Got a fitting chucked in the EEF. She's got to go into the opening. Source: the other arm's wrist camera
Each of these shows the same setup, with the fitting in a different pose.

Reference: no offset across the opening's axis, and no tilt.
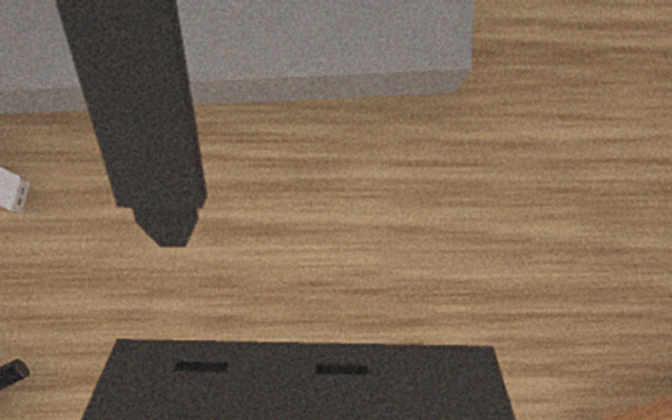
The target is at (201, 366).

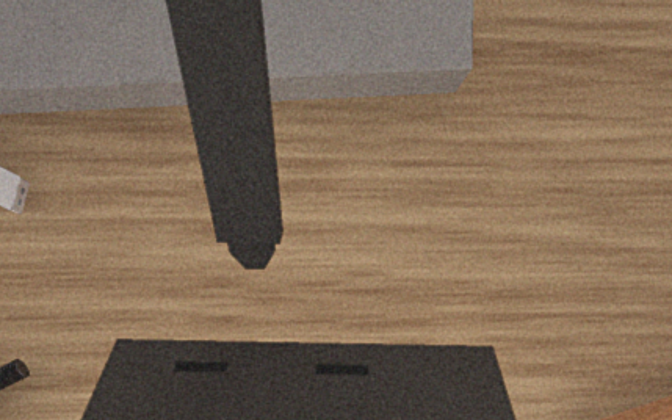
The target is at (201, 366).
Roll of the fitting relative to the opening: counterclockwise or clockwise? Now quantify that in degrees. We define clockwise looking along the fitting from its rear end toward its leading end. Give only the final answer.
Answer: 4 deg clockwise
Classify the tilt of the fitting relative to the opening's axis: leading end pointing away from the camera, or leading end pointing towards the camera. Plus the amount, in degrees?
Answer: 3 deg away
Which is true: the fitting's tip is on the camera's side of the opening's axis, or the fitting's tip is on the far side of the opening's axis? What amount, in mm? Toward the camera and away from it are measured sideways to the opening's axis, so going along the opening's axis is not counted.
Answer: 13 mm to the far side
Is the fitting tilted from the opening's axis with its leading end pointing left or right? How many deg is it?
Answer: 3 deg right
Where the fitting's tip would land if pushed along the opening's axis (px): (259, 308)

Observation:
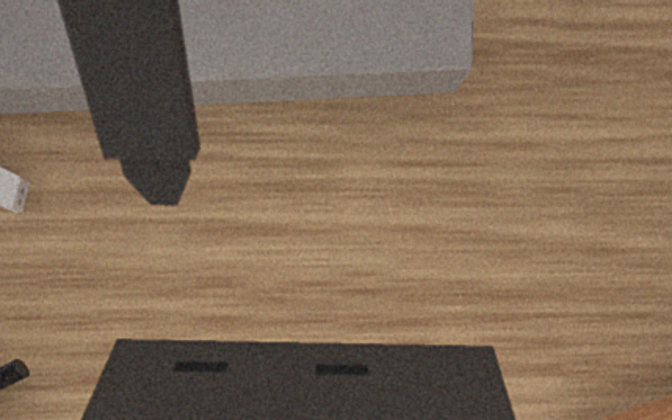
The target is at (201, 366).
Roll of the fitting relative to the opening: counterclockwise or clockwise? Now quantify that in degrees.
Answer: 0 deg
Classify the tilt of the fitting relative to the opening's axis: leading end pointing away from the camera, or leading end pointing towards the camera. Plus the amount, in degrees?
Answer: 0 deg
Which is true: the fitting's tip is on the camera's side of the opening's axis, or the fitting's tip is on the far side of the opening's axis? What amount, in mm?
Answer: 0 mm
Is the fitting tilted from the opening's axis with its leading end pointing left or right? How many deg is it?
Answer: 0 deg
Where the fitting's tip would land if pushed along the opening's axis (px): (201, 366)
